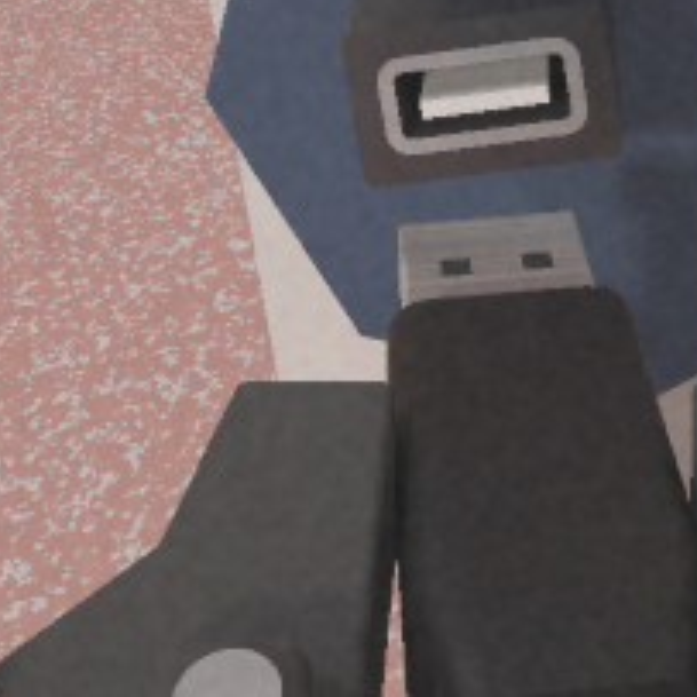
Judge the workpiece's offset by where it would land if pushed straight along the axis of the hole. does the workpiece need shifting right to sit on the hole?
no

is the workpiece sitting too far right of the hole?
yes

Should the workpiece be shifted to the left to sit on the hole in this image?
Yes

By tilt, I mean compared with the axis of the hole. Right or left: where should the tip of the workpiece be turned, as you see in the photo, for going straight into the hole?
right

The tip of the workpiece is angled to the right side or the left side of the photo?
It is angled to the left side.

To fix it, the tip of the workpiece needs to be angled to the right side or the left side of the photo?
It needs to be angled to the right side.

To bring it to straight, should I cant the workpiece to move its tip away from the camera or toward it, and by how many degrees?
Tip toward the camera, 2°

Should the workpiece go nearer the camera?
Yes

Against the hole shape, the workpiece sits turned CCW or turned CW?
CW

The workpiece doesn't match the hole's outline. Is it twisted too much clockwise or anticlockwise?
clockwise
